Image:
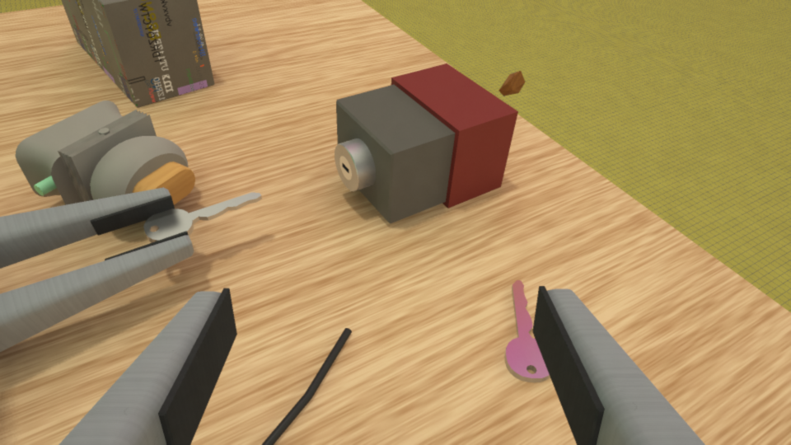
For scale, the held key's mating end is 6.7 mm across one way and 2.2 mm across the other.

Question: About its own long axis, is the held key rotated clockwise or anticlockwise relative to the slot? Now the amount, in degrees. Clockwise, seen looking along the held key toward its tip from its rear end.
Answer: Hard to tell from this view: probably between 25° clockwise and 8° anticlockwise. A closer look or another angle would help.
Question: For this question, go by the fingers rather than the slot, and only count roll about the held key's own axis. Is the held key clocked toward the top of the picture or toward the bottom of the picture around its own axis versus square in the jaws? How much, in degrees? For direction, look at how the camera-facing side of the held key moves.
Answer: Can't tell exactly from this view: probably between 36° up and 3° up. A closer look or another angle would help.
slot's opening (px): [345, 168]
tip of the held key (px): [260, 196]
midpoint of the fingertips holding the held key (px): [180, 220]
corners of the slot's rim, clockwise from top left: [342, 162], [349, 169], [349, 173], [342, 166]
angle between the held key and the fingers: 0°
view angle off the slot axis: 68°
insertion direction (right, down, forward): [0.84, -0.34, 0.42]
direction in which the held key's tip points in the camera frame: [0.84, -0.34, 0.42]
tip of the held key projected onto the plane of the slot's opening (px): [345, 167]
